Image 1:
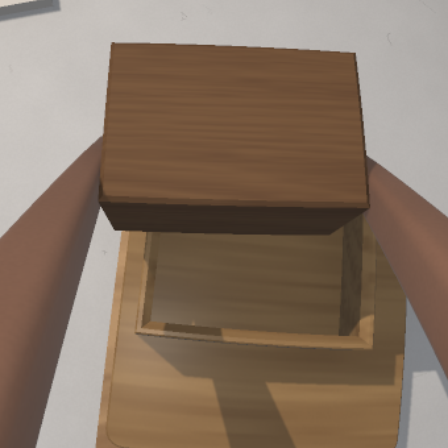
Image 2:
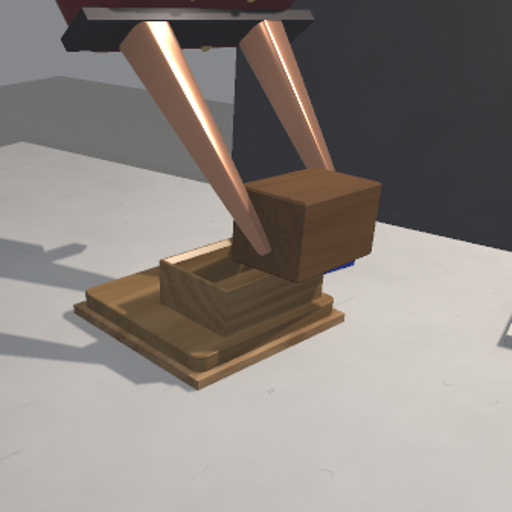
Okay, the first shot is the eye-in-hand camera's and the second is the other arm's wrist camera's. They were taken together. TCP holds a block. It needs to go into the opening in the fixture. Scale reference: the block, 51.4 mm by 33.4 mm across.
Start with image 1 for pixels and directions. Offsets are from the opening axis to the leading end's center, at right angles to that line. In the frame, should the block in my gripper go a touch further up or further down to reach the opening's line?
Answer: down
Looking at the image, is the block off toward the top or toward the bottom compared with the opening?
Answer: It's off toward the top of the image.
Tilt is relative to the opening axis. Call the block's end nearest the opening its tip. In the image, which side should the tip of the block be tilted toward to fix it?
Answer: Left
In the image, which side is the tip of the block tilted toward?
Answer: Right
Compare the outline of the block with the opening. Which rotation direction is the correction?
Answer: Clockwise
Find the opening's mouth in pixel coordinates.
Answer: (265, 261)
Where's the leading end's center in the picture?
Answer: (223, 167)
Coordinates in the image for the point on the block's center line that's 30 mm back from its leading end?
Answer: (237, 121)
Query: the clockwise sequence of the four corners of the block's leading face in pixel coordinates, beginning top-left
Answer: (126, 105), (318, 111), (324, 232), (118, 227)
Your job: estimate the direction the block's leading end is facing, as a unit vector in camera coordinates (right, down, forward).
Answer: [0.00, 0.32, 0.95]
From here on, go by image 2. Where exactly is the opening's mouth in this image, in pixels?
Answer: (244, 257)
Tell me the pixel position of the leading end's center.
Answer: (302, 258)
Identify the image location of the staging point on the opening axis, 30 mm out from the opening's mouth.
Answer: (247, 187)
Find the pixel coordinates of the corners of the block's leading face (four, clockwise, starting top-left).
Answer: (234, 261), (307, 236), (367, 254), (297, 283)
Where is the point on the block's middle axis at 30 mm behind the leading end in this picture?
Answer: (310, 185)
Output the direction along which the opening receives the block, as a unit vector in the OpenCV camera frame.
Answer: [-0.03, 0.87, 0.50]
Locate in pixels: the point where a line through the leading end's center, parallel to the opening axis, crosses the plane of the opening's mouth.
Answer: (301, 265)
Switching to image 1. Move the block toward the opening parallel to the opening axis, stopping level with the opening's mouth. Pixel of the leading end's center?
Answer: (221, 171)
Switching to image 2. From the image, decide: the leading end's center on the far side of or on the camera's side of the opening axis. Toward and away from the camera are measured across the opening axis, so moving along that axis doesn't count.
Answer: camera's side
